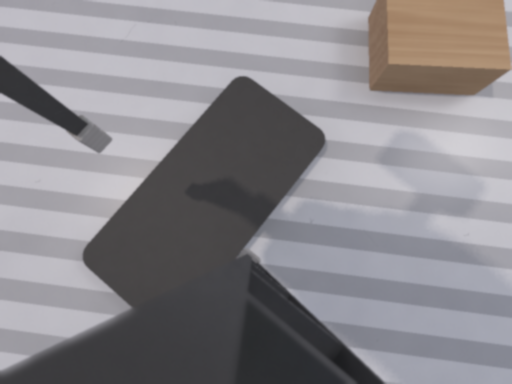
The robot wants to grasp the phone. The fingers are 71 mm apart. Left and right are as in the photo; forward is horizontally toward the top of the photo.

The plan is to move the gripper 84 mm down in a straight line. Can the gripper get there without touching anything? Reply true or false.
false
